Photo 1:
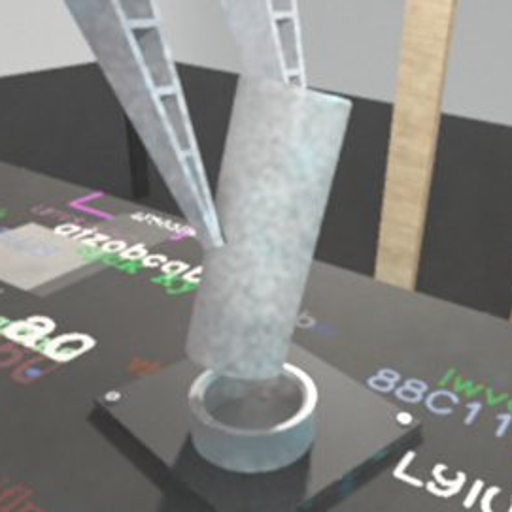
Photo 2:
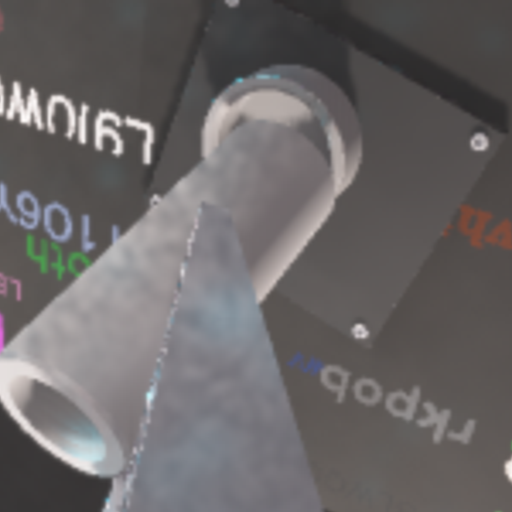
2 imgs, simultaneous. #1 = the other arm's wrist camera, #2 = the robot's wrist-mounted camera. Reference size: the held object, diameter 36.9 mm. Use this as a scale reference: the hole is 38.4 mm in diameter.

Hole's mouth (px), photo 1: (253, 393)
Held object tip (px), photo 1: (235, 356)
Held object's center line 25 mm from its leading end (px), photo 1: (249, 294)
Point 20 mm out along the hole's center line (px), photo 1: (253, 349)
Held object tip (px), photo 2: (278, 176)
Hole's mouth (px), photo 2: (270, 154)
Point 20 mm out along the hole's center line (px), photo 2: (242, 173)
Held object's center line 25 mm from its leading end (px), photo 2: (234, 225)
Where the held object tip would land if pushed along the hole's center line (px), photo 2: (295, 163)
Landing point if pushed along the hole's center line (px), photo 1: (235, 384)

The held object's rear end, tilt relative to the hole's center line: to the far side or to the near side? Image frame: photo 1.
Far side

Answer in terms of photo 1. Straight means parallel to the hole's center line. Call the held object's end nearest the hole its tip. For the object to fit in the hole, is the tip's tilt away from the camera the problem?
No

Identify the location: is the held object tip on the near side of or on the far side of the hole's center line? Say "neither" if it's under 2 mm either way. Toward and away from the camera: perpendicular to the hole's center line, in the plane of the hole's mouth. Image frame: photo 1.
Far side

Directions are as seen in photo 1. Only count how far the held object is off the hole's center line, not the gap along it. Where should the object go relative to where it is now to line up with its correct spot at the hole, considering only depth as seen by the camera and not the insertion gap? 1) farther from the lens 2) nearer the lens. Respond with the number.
2

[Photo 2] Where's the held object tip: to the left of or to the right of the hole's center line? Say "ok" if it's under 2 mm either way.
Right

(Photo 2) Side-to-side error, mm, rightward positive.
8 mm
